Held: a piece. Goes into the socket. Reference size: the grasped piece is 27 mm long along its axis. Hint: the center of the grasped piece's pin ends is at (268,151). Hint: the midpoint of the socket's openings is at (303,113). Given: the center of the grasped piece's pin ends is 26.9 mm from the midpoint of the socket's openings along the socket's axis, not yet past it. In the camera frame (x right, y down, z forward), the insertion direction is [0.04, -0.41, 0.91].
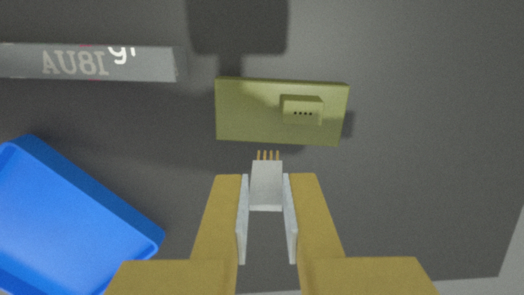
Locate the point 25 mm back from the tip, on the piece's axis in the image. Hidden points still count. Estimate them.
(265,202)
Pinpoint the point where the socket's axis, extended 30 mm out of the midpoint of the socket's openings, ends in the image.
(313,136)
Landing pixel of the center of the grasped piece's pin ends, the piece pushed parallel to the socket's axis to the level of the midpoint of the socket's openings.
(268,128)
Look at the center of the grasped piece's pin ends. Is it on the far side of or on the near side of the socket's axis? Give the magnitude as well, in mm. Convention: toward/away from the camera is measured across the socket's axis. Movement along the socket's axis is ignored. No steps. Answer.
far side, 4 mm
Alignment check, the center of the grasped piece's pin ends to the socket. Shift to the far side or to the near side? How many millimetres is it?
near side, 4 mm
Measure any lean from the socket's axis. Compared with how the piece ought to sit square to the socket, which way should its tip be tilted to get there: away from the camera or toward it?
Away from the camera
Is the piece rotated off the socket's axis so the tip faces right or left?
right
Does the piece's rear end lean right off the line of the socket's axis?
no
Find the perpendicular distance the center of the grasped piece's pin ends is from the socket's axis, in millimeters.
19 mm
